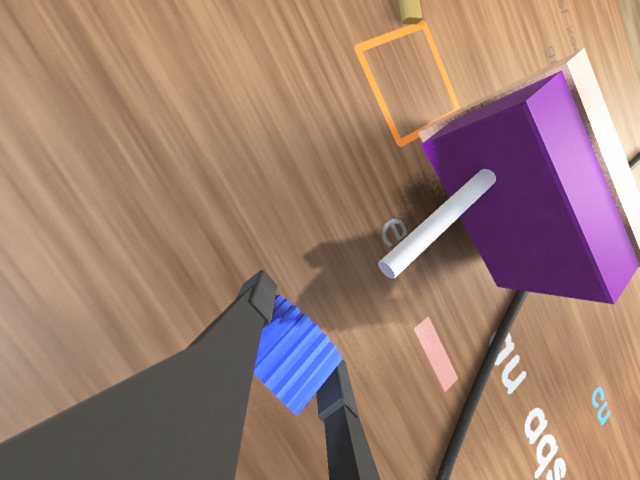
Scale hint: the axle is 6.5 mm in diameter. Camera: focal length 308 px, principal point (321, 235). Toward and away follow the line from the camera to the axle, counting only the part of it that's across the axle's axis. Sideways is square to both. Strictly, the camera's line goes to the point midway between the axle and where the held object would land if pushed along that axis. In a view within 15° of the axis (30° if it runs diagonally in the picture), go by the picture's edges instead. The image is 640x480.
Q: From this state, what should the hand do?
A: Swing the held gear's back end 6.2° up in the image and 2.7° away from the camera, pivoting on its leading end. Shift the held gear 3.4 mm down in the image and 8.0 mm toward the camera. Then push it straight on.
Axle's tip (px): (386, 270)
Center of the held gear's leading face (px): (306, 327)
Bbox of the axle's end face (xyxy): [378, 261, 395, 278]
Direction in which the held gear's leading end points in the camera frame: [0.66, -0.64, 0.39]
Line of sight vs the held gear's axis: 80.6°
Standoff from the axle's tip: 27.7 mm
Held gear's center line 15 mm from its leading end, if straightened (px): (265, 363)
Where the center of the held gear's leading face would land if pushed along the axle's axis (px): (371, 268)
